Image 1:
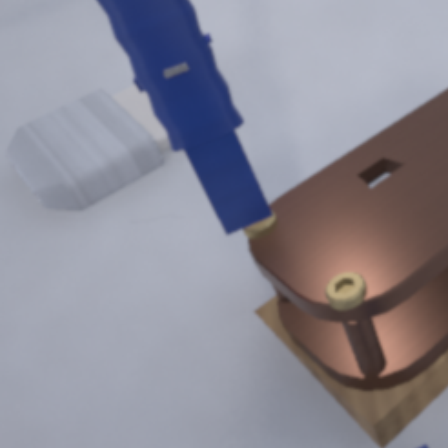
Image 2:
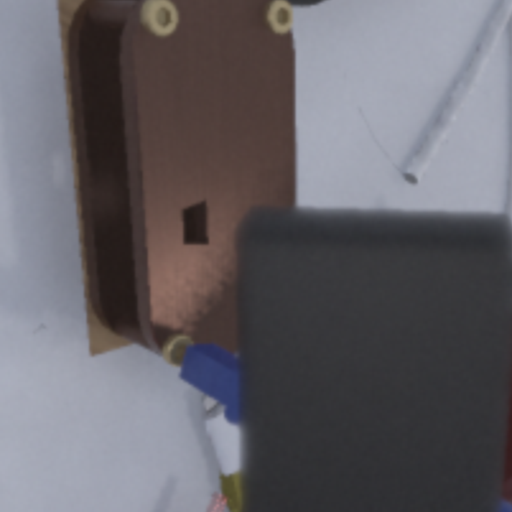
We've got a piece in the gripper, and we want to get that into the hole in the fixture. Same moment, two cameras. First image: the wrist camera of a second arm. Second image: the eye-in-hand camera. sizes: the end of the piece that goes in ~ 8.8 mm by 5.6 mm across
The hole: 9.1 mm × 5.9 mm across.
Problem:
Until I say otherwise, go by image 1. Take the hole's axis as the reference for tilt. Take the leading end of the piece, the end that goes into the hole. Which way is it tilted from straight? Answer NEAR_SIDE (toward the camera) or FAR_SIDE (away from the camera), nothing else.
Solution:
NEAR_SIDE
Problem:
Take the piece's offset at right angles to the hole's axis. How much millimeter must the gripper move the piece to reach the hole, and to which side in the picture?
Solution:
26.2 mm to the right
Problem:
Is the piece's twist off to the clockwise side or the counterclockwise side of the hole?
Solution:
clockwise
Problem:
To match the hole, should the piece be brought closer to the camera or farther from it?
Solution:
Farther
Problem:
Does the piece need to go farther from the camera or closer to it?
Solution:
Farther from the camera, by 6.4 mm.
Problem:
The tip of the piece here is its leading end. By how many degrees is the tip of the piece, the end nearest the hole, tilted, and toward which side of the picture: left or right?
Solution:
2° to the right
